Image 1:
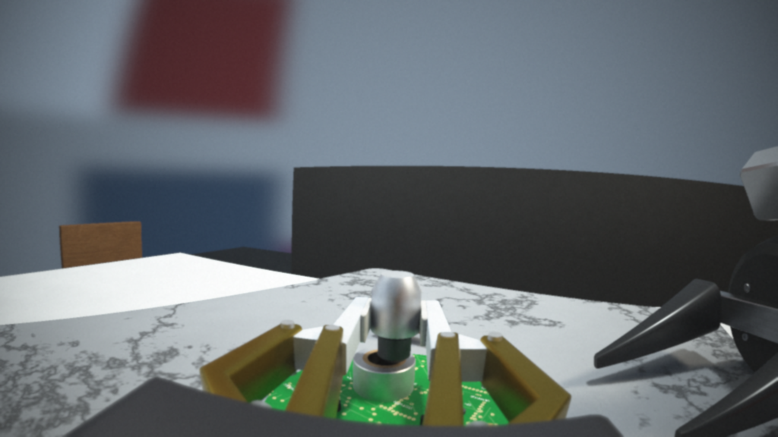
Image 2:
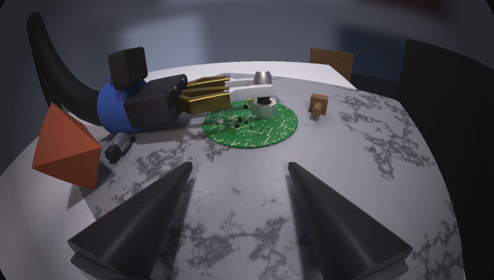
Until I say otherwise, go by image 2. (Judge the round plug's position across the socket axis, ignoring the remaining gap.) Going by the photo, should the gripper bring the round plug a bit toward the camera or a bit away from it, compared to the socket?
A bit away from the camera, 4.6 mm.

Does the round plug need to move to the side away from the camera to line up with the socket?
Yes

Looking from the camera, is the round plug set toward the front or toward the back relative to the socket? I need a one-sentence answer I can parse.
It is set toward the front.

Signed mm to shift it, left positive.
-1.5 mm

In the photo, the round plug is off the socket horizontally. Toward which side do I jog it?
The right side

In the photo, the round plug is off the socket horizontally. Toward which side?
The left side
